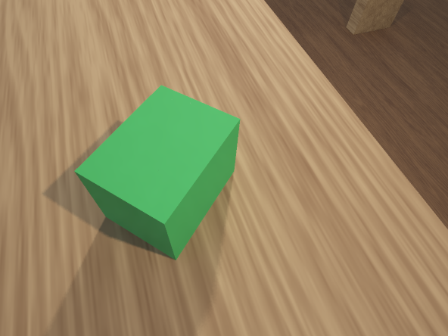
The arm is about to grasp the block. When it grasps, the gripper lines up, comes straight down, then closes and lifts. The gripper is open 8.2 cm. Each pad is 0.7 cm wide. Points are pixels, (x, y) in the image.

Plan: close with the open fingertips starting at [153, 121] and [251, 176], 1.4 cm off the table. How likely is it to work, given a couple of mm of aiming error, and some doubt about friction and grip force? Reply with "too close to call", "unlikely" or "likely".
likely
